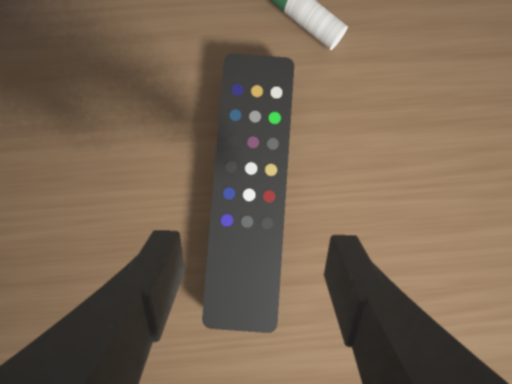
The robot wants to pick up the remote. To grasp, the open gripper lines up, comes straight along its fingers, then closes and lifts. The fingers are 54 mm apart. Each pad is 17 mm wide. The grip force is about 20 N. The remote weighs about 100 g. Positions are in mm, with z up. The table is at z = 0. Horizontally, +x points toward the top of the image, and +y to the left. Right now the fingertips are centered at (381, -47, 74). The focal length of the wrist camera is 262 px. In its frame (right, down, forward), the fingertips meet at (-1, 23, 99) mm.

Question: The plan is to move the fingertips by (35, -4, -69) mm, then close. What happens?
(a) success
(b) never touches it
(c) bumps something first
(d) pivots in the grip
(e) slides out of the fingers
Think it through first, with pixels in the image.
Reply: Open fingertips: (220, 179) and (303, 181)
Their height above the table: 6 mm
Way in: a finger hits the remote at (211, 207).
Answer: c
